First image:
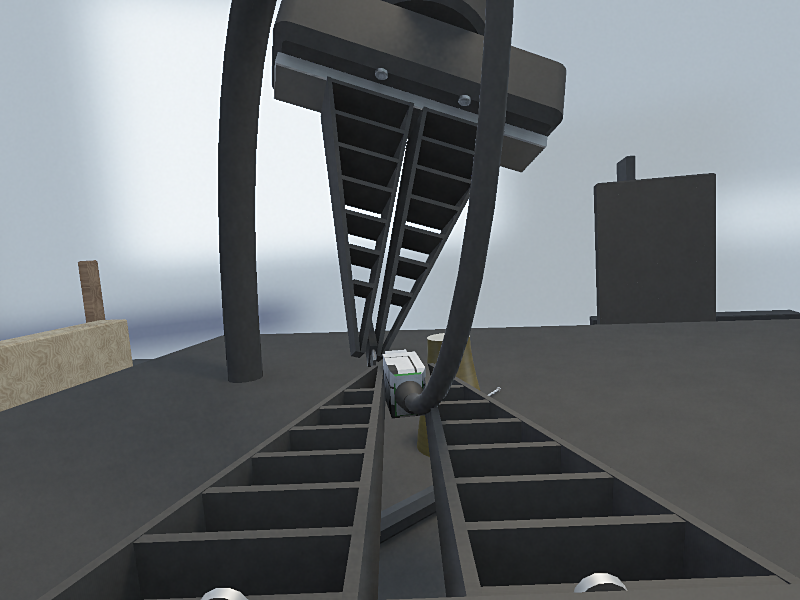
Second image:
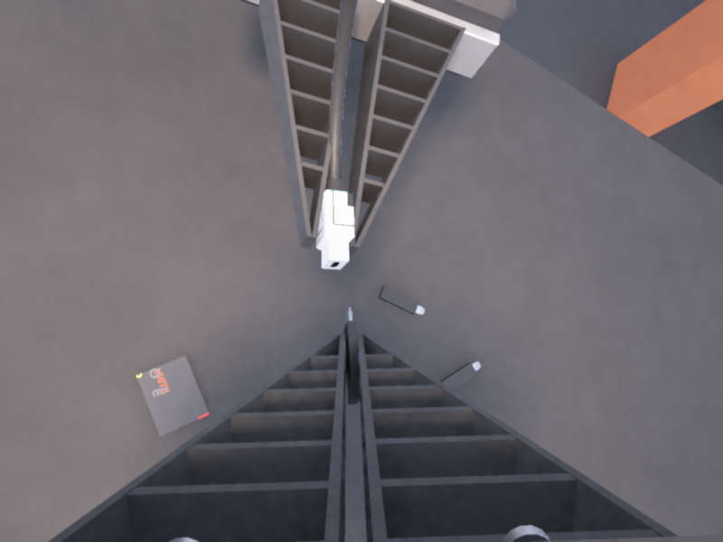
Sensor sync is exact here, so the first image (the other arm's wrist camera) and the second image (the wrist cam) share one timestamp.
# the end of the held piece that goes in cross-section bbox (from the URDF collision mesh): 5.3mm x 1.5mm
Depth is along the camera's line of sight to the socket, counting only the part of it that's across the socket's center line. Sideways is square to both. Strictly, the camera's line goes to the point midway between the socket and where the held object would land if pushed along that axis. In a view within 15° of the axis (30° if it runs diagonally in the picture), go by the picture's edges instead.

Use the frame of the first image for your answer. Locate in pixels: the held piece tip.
(374, 364)
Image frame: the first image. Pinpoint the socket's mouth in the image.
(395, 366)
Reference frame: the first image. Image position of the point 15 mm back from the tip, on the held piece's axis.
(370, 343)
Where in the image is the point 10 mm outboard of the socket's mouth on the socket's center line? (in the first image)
(391, 357)
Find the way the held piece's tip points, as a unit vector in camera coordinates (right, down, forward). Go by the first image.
[0.14, 0.37, -0.92]
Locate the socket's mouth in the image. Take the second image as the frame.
(334, 264)
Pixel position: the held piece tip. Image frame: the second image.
(348, 309)
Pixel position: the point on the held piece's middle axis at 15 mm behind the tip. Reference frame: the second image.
(351, 353)
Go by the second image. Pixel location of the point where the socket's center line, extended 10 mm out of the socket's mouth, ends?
(335, 294)
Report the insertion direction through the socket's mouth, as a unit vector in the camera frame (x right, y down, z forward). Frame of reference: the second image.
[-0.03, -0.96, 0.28]
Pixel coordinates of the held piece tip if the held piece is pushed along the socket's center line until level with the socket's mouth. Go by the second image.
(347, 268)
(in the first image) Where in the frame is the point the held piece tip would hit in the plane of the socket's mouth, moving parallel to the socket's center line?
(379, 378)
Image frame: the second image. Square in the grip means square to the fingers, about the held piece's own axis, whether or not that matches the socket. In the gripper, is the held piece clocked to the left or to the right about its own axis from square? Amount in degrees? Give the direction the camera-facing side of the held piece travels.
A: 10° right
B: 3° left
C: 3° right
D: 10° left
A
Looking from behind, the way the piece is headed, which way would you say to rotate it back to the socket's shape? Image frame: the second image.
Clockwise.
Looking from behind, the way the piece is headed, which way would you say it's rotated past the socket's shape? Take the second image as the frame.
Counterclockwise.
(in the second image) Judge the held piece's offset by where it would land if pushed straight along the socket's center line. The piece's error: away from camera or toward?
Away from the camera.
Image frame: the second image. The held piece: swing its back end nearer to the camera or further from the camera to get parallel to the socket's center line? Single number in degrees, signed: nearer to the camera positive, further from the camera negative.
-11
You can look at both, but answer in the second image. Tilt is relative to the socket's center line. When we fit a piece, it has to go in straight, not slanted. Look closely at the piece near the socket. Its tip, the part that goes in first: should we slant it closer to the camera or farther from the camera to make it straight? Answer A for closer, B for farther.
A
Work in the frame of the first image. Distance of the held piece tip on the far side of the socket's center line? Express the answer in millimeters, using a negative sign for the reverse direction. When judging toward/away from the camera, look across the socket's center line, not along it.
1
